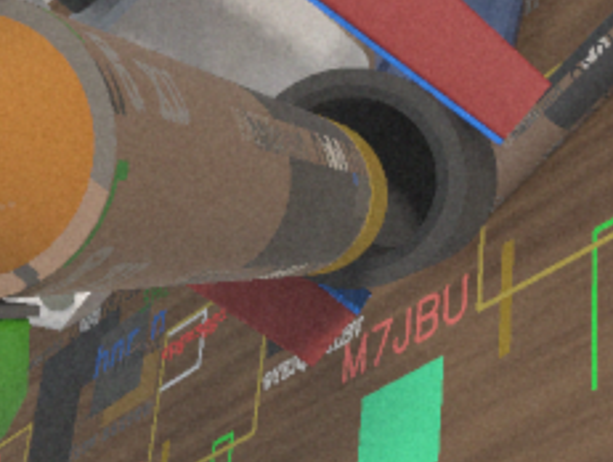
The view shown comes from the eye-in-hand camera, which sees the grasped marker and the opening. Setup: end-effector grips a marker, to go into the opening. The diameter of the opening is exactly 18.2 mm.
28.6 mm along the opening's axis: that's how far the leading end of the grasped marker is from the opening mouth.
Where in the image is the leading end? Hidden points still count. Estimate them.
(308, 196)

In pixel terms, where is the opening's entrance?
(350, 178)

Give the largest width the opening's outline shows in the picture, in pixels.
167 px

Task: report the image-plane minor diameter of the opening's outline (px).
163 px

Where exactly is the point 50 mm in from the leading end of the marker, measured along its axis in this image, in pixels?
(190, 178)

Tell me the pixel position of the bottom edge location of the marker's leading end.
(307, 264)

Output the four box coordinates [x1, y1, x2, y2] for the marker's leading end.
[240, 128, 377, 264]

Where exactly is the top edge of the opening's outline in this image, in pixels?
(350, 96)

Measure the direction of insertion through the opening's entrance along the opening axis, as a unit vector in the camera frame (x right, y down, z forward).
[0.39, 0.00, 0.92]

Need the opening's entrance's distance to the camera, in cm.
21.5 cm

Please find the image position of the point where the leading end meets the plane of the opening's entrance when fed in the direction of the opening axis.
(352, 192)

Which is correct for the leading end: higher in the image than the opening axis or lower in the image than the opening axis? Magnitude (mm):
Lower, 2 mm

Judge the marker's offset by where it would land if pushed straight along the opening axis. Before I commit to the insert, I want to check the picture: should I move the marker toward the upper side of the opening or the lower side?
Move it toward the upper side in the picture.

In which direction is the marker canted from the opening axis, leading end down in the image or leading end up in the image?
Down

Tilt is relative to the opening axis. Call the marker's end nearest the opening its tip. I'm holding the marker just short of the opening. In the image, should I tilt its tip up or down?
Up

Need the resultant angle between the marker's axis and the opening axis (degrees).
2 deg
